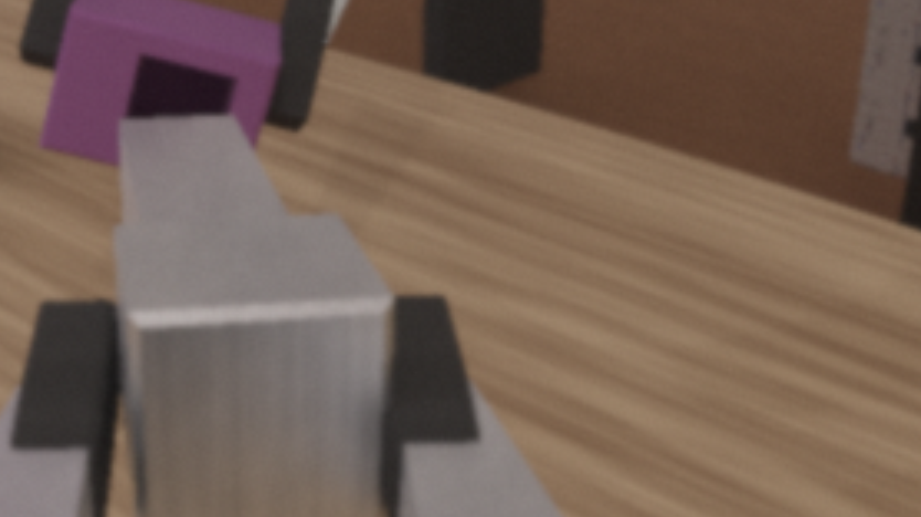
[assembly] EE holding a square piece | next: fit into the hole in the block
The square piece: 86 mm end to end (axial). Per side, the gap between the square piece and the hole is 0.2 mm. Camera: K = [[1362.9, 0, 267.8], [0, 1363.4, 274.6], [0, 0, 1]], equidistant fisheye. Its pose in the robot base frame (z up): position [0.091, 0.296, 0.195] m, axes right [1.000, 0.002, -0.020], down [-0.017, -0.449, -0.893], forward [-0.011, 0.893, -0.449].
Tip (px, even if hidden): (177, 171)
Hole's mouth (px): (177, 112)
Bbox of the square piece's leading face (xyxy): [123, 118, 229, 223]
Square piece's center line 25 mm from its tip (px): (194, 222)
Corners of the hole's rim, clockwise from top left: (139, 53), (238, 78), (213, 171), (116, 146)
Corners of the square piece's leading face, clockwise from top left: (123, 123), (228, 118), (229, 218), (126, 223)
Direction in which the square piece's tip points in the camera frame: [-0.15, -0.34, 0.93]
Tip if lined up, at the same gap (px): (163, 171)
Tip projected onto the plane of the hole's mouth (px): (188, 113)
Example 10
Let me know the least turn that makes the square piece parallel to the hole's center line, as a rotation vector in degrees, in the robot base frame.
[3, 0, -9]
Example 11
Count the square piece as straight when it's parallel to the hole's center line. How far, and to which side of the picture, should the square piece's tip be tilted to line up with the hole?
8° to the right
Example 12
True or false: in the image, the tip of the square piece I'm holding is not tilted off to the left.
False
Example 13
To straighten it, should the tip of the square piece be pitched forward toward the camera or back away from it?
The tip should be pitched forward toward the camera.
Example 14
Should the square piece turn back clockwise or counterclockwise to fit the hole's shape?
clockwise
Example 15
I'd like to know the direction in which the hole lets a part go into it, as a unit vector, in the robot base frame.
[0.00, 1.00, -0.05]
